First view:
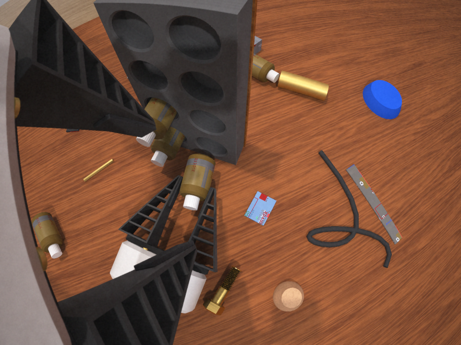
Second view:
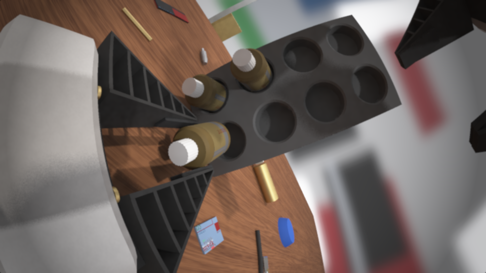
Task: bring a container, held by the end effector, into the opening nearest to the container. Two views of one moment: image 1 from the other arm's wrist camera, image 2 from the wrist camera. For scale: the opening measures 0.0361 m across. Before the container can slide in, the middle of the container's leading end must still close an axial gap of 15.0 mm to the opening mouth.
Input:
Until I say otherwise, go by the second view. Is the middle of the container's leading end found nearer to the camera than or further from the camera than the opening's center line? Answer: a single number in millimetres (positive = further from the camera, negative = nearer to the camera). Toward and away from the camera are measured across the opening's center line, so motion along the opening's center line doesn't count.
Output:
4.4

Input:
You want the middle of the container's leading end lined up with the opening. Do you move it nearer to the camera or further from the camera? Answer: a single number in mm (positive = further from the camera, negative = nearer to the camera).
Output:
-4.4

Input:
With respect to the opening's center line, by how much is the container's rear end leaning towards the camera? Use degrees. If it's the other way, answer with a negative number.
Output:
3

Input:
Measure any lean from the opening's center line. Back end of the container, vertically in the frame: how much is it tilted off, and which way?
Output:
9°, down
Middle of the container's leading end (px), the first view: [202, 159]
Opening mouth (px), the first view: [210, 147]
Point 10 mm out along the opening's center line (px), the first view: [207, 155]
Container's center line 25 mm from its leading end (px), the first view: [197, 180]
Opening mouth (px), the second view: [226, 141]
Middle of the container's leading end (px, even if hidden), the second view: [214, 138]
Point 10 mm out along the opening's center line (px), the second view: [222, 141]
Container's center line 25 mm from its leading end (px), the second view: [201, 143]
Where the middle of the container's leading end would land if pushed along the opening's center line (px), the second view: [222, 138]
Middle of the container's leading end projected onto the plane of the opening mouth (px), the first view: [207, 147]

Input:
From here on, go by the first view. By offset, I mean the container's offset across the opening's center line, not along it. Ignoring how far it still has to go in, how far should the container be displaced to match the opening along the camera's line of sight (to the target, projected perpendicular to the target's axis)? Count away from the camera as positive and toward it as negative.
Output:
-4.2 mm

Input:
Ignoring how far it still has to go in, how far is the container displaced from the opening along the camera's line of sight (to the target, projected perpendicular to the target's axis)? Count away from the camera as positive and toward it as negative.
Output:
+4.2 mm

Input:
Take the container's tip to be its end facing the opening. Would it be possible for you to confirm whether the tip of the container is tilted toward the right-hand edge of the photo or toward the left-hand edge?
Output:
It is tilted toward the left-hand edge.
